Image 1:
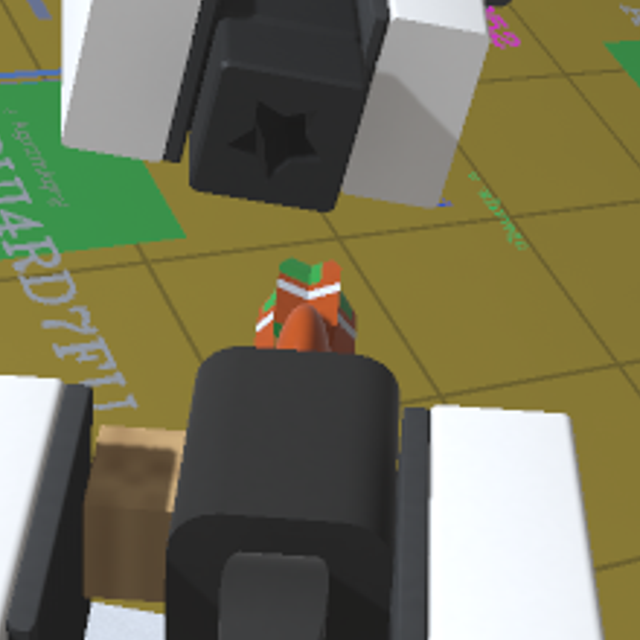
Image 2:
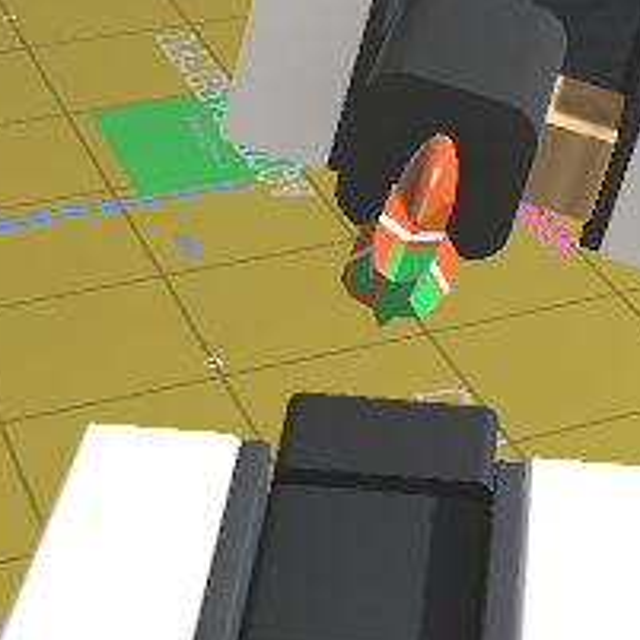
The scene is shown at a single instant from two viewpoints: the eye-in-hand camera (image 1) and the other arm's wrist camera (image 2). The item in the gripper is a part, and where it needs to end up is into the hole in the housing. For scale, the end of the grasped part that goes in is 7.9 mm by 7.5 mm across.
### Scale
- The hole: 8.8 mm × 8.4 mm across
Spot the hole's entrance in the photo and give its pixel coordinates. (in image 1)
[278, 140]

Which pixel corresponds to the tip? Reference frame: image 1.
[310, 281]

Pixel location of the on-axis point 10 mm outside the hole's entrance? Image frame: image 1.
[282, 204]

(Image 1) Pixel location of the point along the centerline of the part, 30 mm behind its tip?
[283, 542]

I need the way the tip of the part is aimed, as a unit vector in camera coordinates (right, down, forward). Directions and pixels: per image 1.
[0.03, -0.45, 0.89]

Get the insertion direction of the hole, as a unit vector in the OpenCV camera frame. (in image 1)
[-0.08, -0.46, 0.88]

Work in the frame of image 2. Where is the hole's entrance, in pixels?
[389, 481]

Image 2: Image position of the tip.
[388, 298]

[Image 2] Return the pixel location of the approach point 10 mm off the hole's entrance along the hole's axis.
[402, 386]

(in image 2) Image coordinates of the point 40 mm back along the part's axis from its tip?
[478, 46]

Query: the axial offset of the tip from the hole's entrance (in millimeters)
20 mm

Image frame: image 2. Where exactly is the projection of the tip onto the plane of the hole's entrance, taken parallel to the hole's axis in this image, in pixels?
[358, 479]

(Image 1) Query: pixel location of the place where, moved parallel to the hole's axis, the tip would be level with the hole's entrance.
[299, 144]

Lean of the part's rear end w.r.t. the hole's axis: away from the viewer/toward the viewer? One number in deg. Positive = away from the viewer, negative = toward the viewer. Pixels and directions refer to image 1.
-1

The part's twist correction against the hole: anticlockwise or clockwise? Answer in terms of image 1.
The twist correction is clockwise.

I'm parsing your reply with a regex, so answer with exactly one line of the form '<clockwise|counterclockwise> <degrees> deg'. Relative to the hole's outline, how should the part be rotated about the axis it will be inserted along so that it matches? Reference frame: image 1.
clockwise 11 deg

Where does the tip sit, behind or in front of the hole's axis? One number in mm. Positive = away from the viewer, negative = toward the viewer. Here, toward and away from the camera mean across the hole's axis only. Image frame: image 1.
+1

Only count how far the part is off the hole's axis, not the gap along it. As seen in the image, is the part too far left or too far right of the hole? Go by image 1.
Too far right

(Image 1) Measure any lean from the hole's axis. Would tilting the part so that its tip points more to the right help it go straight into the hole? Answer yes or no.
no

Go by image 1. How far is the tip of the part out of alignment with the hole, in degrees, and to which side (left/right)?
6 degrees, right
